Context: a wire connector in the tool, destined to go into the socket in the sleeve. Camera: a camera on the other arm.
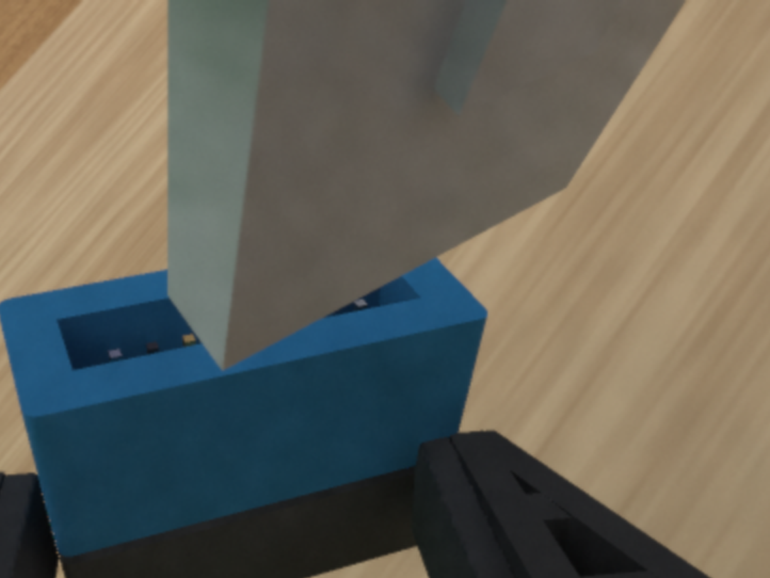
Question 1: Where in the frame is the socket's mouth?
[242, 308]

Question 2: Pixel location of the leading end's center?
[378, 241]

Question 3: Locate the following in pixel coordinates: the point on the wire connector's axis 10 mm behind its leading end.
[434, 89]

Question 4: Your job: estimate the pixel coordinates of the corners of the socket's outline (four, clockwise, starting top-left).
[56, 319], [384, 256], [421, 297], [72, 370]

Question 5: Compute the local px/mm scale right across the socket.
15.1

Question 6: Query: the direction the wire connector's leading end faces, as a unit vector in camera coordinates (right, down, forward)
[-0.10, 0.40, 0.91]

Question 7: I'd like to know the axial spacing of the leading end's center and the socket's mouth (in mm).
9 mm

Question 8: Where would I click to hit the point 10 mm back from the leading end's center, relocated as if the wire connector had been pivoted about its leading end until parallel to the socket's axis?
[403, 40]

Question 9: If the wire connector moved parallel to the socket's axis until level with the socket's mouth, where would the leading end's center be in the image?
[362, 370]

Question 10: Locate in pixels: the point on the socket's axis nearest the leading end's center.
[241, 183]

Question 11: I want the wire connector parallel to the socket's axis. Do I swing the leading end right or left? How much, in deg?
right, 6.8 degrees

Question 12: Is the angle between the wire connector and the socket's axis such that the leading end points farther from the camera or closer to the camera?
farther

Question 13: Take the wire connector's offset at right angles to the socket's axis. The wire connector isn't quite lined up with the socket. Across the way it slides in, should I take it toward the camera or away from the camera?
away

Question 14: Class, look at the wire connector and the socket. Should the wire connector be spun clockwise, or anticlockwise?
clockwise

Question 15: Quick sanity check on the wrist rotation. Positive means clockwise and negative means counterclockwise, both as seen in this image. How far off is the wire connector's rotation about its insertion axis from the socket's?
-15.2°
